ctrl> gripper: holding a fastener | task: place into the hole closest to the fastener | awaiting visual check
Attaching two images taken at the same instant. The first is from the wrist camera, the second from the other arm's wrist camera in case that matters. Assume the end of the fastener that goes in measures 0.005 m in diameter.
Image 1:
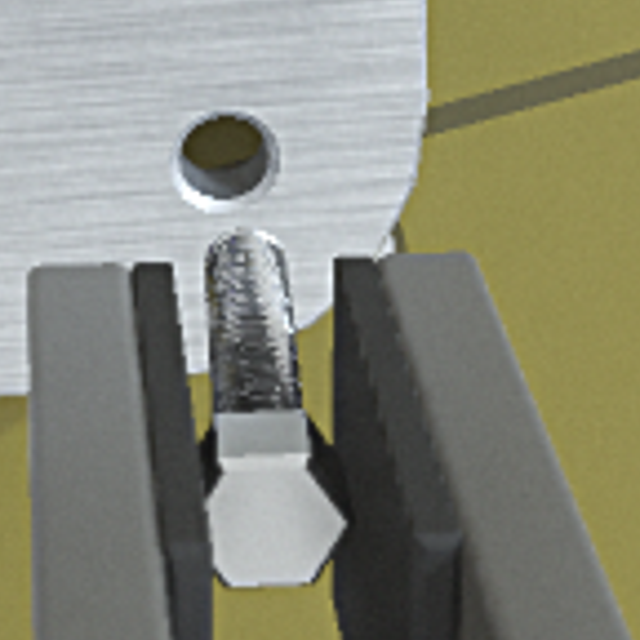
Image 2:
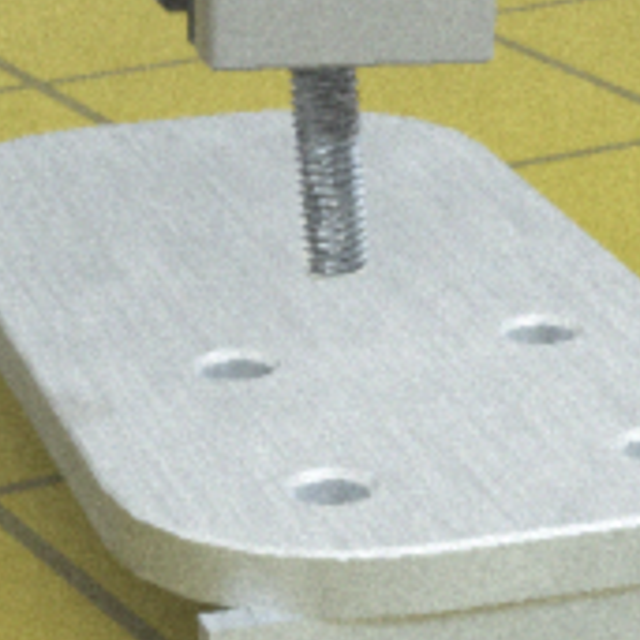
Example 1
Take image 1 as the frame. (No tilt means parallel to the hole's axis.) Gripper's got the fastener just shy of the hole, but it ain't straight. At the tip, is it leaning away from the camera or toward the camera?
Toward

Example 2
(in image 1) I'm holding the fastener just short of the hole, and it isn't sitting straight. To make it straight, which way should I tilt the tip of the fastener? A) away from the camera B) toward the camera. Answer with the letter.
A

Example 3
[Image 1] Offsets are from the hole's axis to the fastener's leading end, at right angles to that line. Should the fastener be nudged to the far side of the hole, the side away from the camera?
Yes

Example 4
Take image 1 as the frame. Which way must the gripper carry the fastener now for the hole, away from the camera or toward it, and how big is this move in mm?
Away from the camera, 1 mm.

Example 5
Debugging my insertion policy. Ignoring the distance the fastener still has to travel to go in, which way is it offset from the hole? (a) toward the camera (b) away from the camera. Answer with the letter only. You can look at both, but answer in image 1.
a

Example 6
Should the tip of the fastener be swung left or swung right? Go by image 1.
It should be swung left.

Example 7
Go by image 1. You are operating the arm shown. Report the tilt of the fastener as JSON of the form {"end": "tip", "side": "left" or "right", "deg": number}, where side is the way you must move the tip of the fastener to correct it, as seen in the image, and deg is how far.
{"end": "tip", "side": "left", "deg": 3}
